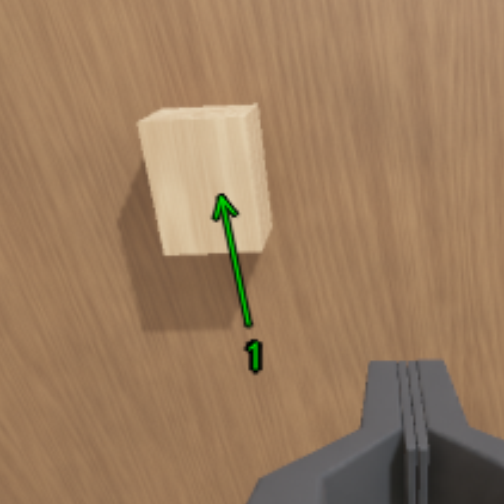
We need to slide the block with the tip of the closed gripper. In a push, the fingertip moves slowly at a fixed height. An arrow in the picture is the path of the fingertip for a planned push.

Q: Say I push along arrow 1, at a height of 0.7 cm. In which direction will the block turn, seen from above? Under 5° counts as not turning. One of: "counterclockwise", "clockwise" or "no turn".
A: no turn
